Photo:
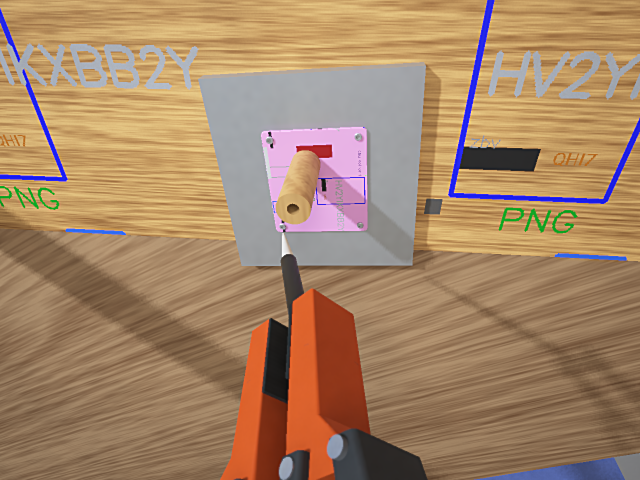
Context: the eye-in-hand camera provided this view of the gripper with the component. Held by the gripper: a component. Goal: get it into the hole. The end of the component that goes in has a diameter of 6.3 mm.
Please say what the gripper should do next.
Tilt the component's tail end 9 deg left and 17 deg farther from the camera, pivoting on its tip. Shift the component 1 mm right and 11 mm closer to the camera. Then push it straight in.
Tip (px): (283, 233)
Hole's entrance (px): (293, 209)
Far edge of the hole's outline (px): (291, 214)
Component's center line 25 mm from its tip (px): (286, 251)
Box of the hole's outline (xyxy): [286, 203, 299, 214]
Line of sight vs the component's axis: 20 deg
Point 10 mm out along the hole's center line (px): (290, 218)
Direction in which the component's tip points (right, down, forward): [-0.15, -0.36, 0.92]
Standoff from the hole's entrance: 9 mm
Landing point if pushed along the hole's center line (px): (286, 224)
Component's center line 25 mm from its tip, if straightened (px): (275, 261)
